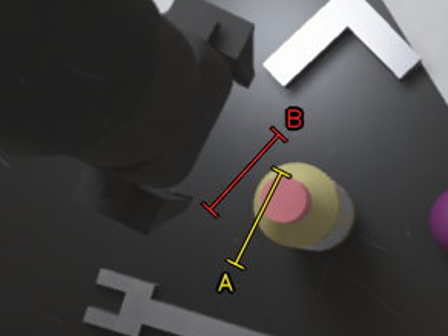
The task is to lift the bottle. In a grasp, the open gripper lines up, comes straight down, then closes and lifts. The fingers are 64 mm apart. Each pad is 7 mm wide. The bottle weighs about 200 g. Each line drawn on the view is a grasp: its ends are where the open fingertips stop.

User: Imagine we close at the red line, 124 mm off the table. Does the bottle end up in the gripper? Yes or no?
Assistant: No
